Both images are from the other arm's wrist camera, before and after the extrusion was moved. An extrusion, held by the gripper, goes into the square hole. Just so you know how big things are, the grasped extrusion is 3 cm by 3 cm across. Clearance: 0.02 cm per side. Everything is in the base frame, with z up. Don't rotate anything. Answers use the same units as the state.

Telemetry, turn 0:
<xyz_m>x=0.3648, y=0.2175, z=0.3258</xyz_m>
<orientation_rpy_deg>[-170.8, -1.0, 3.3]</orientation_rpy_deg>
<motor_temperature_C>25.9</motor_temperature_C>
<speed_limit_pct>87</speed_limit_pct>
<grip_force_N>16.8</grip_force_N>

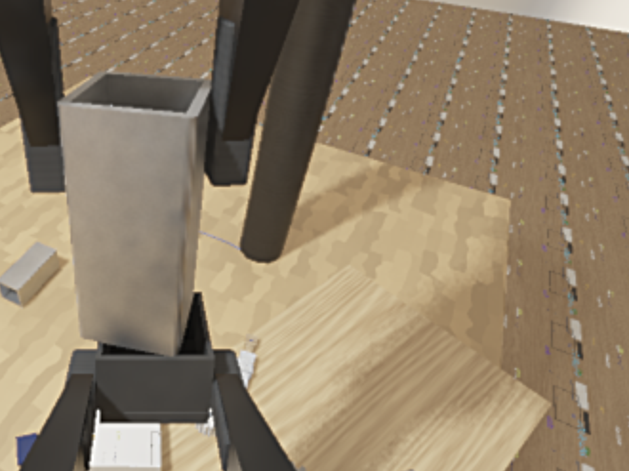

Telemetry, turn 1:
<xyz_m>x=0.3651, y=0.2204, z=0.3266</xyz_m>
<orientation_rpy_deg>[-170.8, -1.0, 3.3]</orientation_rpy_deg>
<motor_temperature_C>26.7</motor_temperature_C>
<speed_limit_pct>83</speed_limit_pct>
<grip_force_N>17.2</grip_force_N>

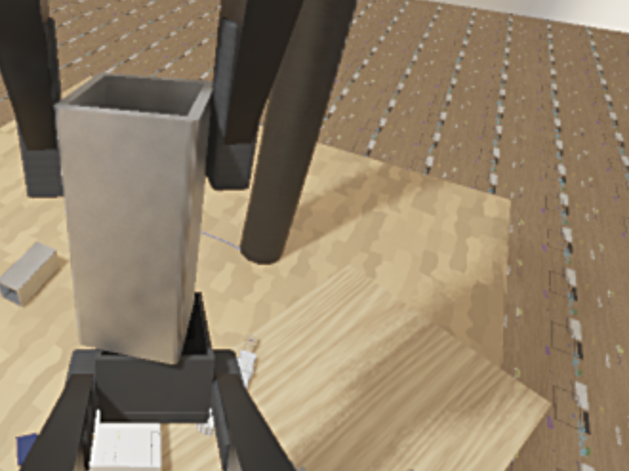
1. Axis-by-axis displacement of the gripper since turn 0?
x=0.0003, y=0.0029, z=0.0008

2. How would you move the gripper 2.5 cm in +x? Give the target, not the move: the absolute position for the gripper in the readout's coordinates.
x=0.3901, y=0.2204, z=0.3266
